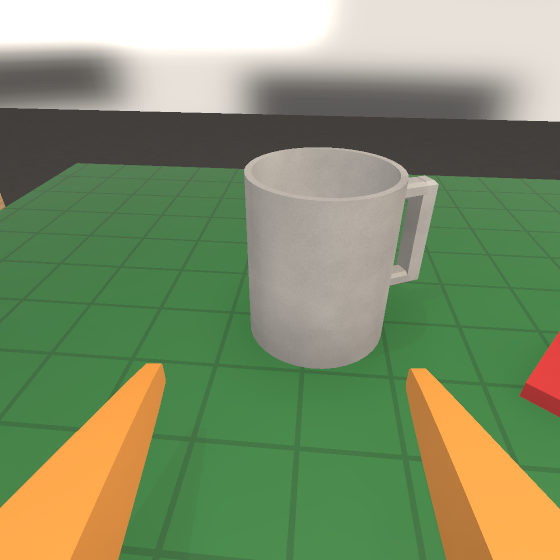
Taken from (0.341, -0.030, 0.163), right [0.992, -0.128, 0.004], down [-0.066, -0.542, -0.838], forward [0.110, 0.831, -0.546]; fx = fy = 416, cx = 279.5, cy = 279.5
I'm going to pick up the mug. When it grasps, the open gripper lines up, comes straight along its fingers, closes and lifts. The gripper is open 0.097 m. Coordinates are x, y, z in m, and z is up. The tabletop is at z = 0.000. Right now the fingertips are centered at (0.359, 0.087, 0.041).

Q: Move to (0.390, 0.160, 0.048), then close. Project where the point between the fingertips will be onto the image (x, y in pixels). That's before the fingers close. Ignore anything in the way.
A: (324, 261)

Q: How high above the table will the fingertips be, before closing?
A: 0.048 m

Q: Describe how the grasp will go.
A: It's held firmly, and lifts cleanly.

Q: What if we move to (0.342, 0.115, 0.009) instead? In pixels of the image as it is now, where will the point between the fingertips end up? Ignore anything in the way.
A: (242, 382)

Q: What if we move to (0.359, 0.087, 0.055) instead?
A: (285, 348)

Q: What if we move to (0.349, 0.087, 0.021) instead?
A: (261, 410)

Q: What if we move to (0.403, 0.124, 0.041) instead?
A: (365, 309)

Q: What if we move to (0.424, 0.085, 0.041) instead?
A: (441, 362)

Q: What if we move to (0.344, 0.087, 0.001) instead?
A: (252, 441)

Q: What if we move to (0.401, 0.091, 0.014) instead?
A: (374, 402)
